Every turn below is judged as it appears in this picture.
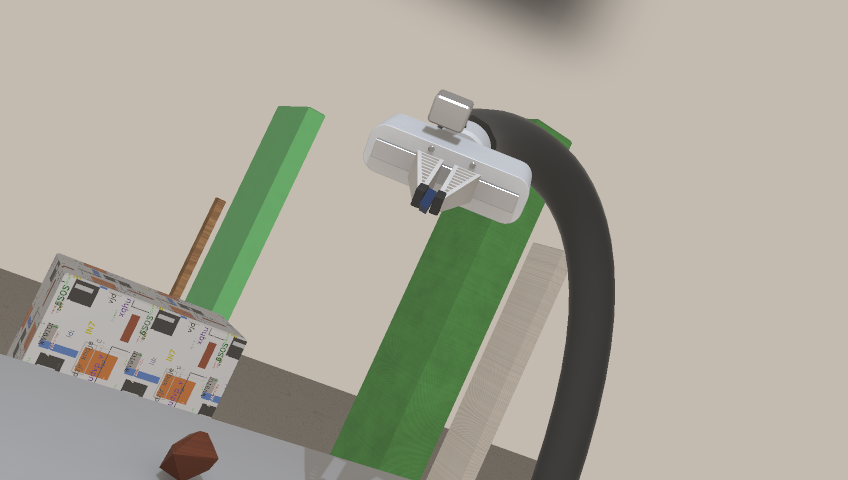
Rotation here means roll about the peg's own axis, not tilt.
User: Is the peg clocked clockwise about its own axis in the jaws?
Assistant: Yes
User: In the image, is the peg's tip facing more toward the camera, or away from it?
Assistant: Toward
